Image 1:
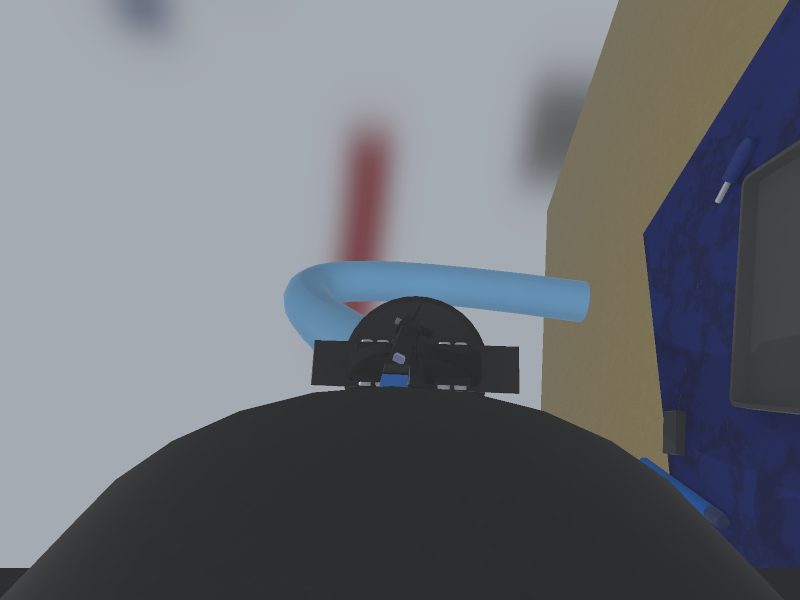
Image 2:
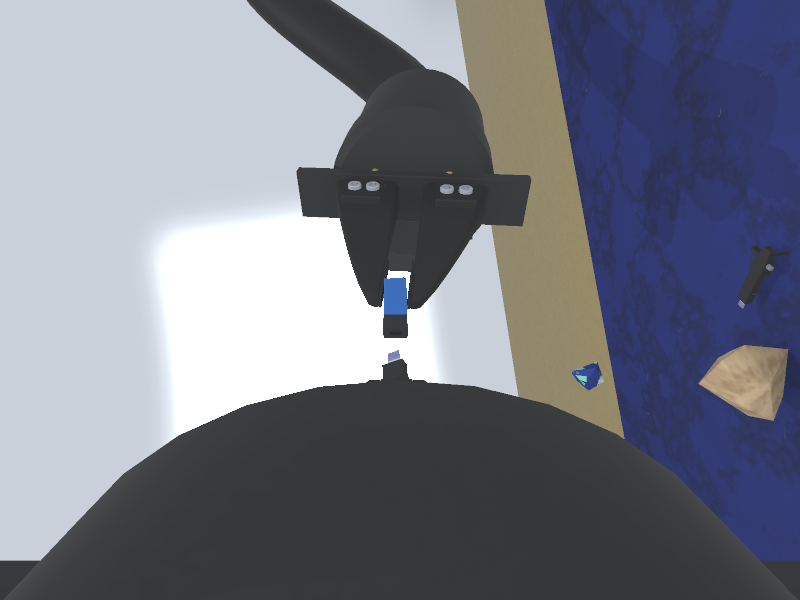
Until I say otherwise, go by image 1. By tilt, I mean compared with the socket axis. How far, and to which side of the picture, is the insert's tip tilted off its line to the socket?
3° to the left
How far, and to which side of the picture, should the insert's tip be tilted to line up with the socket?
3° to the right
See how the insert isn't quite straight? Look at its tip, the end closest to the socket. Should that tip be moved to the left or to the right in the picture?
Right
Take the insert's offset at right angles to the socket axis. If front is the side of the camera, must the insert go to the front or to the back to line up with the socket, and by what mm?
To the front, 1.3 mm.
